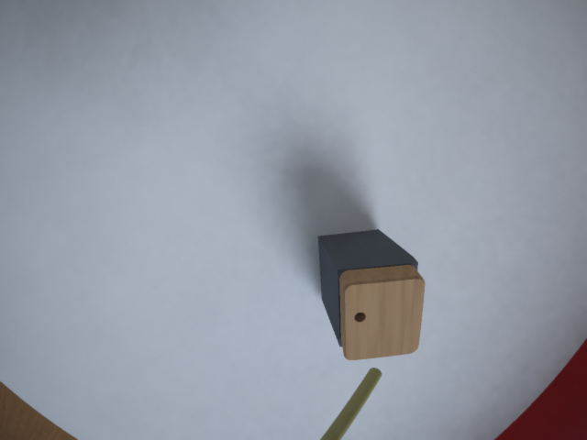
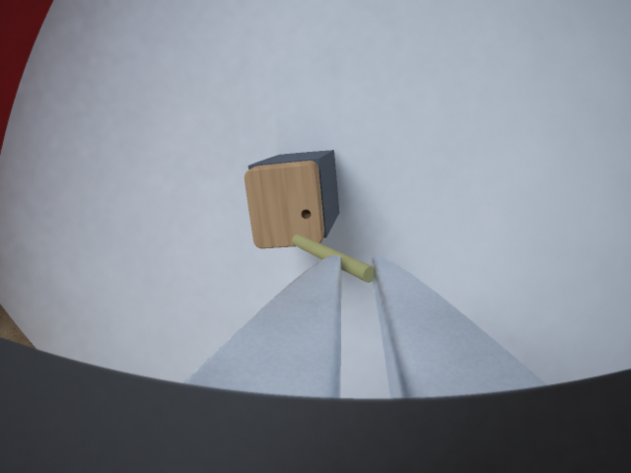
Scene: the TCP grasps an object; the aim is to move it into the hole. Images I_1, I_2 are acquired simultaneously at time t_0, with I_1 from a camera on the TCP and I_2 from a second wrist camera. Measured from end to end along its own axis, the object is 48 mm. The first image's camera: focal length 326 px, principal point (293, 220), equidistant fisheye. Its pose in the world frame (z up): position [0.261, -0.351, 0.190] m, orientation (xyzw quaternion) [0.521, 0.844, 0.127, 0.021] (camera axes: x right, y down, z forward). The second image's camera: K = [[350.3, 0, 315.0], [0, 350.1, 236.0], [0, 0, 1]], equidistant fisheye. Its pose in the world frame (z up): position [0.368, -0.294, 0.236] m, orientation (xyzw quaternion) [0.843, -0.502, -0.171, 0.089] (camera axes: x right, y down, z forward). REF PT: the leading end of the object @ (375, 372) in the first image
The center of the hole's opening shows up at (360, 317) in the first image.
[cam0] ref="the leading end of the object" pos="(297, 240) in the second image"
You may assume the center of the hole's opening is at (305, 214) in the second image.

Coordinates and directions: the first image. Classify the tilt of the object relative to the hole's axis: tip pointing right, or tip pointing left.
right
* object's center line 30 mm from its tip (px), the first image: (333, 436)
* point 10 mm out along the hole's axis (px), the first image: (363, 329)
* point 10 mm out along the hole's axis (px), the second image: (304, 219)
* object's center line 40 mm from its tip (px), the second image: (353, 266)
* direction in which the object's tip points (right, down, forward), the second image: [-0.47, -0.20, 0.86]
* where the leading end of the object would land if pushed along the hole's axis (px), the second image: (306, 215)
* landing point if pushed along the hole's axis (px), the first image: (359, 316)
